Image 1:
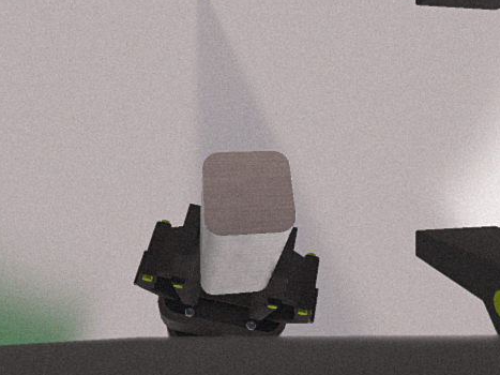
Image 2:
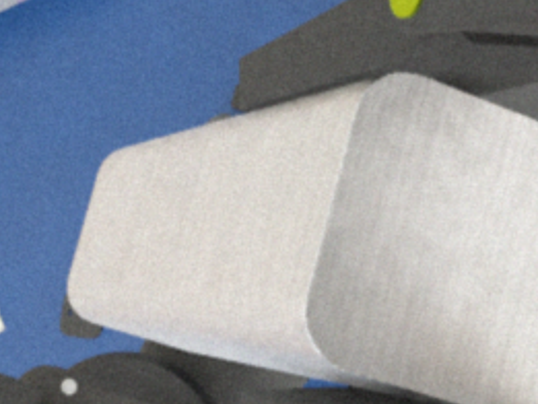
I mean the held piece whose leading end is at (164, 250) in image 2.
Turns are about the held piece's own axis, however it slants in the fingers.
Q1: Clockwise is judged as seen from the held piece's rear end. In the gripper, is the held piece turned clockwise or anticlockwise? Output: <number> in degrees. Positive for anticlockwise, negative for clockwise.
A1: -16.6
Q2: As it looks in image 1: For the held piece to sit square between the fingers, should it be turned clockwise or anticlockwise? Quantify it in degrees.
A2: Clockwise, 16.6°
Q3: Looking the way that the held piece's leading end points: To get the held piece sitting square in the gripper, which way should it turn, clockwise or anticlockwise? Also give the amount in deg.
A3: Anticlockwise, 16.6°
